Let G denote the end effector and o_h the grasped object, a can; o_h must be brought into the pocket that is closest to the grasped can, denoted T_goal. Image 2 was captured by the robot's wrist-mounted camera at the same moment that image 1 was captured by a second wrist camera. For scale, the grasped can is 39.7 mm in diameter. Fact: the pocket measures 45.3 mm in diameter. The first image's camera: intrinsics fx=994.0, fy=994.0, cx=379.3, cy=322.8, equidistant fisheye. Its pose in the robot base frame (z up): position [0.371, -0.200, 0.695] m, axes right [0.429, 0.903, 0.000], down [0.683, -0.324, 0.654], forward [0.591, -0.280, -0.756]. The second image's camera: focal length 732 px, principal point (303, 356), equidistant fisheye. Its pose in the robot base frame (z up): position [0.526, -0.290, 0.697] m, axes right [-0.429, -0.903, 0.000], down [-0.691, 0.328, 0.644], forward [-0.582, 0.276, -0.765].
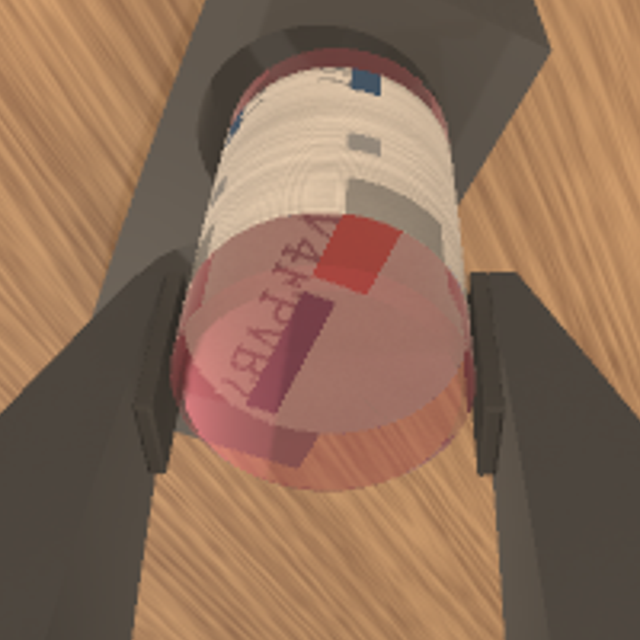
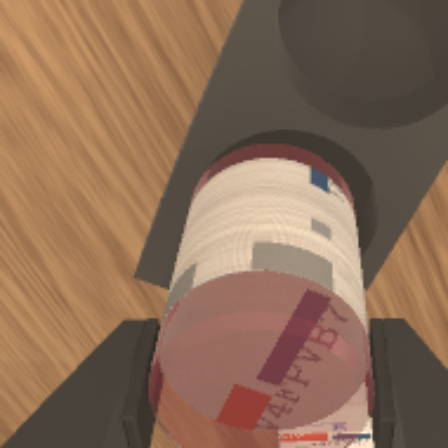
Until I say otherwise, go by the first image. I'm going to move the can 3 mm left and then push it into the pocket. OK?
Yes. It's already straight, so go ahead.
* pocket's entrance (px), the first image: (320, 138)
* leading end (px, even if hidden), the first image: (338, 143)
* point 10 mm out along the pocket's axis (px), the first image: (317, 167)
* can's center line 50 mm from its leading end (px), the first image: (326, 318)
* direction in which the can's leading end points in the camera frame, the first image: [0.00, -0.64, 0.77]
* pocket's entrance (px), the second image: (286, 214)
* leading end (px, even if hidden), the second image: (272, 213)
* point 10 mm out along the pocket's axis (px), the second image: (285, 235)
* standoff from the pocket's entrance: 1 mm
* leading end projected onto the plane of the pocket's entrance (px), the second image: (272, 212)
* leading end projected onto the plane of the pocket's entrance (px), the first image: (338, 142)
